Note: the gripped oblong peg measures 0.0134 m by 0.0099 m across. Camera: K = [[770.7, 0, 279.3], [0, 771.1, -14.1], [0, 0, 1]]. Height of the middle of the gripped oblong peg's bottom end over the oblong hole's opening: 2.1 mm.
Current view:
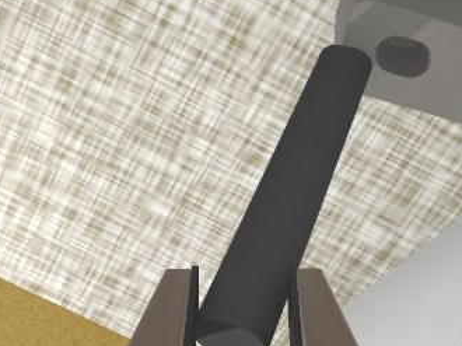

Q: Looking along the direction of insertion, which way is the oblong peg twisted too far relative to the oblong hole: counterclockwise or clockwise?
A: counterclockwise
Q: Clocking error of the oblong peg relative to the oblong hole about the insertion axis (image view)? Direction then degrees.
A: CCW 14 deg
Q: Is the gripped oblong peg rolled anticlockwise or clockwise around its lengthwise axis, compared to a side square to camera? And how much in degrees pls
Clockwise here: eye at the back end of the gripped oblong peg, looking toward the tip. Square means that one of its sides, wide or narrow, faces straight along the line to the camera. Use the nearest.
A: 16° anticlockwise
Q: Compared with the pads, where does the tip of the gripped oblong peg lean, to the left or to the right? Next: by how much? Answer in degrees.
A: 20° right
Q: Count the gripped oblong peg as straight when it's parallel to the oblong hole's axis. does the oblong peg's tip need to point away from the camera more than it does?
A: yes
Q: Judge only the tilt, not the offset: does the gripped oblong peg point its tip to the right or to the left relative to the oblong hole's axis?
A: Right
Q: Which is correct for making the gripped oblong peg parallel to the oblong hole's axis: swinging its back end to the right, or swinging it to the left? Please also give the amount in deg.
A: 15° right
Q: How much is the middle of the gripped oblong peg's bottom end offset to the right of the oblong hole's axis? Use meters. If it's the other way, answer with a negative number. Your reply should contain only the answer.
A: -0.0142
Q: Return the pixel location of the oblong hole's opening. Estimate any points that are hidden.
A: [403, 56]
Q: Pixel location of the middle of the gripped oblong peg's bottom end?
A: [345, 62]
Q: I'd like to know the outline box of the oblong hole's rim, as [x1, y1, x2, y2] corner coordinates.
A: [375, 36, 431, 77]
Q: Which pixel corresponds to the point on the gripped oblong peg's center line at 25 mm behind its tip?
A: [317, 128]
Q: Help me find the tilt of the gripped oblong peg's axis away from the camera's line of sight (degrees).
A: 40
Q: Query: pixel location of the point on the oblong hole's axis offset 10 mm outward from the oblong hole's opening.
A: [405, 75]
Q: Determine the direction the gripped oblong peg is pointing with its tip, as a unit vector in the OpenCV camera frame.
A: [0.32, -0.51, 0.80]
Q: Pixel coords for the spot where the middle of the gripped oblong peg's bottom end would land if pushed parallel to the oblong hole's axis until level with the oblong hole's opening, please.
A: [345, 58]
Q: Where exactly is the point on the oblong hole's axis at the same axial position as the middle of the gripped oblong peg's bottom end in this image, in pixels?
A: [403, 60]
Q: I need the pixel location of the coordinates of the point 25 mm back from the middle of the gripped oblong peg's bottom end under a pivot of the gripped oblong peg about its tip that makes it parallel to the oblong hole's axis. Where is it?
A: [344, 112]
